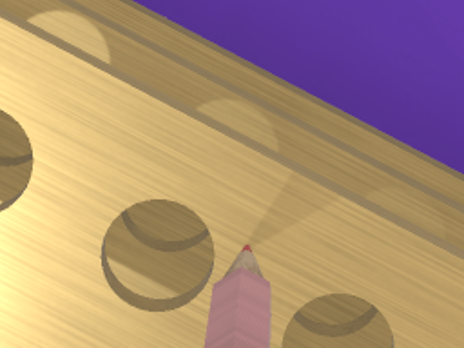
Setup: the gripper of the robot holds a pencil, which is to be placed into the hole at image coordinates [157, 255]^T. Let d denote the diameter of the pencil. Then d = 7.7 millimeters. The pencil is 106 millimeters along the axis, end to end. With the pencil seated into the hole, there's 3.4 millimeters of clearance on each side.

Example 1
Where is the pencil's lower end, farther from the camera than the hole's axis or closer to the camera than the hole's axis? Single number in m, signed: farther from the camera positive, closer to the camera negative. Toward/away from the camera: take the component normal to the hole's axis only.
-0.0028
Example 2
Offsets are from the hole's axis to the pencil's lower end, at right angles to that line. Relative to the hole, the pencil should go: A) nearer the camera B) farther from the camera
B
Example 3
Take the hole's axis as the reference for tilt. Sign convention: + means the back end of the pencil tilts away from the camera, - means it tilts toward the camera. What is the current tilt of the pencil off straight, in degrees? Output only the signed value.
-2
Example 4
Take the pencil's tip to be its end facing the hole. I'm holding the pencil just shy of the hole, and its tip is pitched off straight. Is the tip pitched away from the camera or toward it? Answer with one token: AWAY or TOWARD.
AWAY
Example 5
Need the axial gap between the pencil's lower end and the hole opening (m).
0.0002 m
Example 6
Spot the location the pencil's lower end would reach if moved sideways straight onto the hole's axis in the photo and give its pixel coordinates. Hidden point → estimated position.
[157, 256]
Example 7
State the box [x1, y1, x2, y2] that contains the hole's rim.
[101, 199, 214, 311]
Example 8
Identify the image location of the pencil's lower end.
[247, 247]
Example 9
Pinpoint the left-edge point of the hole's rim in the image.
[101, 247]
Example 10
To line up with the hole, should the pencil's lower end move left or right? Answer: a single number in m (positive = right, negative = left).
-0.0112
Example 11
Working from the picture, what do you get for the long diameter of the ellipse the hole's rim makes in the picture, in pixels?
114 px
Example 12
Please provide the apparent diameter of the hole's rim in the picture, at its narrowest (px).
112 px
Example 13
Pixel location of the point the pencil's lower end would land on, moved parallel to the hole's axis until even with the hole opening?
[247, 247]
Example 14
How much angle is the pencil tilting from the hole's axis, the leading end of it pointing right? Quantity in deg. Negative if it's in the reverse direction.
0
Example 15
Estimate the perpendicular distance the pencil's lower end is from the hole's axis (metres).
0.0116 m
